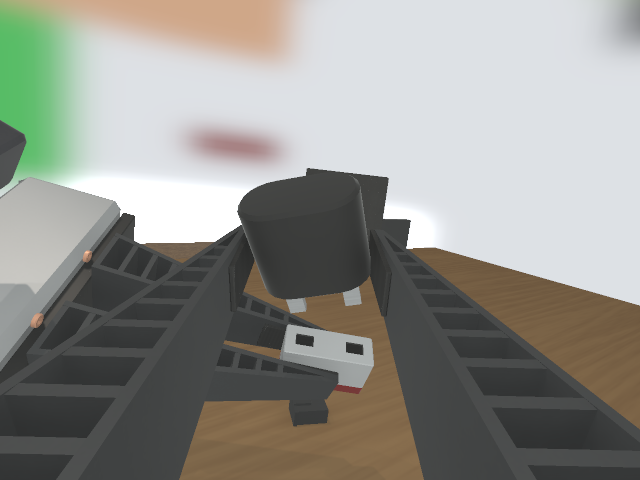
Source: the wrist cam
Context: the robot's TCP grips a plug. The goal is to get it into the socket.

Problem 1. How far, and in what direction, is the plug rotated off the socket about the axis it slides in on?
2.1 degrees counterclockwise
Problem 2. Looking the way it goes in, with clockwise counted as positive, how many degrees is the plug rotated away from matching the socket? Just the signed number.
-2.1
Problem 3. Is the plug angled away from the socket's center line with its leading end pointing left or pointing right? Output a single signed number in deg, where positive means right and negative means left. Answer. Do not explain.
22.6
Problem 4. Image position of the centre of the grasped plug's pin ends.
(325, 305)
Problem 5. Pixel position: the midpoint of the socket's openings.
(329, 344)
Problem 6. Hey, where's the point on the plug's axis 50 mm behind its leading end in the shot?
(298, 197)
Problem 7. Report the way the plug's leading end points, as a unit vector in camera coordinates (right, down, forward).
[0.19, 0.80, 0.57]
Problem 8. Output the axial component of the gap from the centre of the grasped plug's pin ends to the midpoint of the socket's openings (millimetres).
21.4 mm
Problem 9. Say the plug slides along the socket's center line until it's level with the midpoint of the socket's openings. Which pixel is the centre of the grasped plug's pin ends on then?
(315, 338)
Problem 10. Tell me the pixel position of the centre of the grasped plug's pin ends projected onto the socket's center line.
(342, 311)
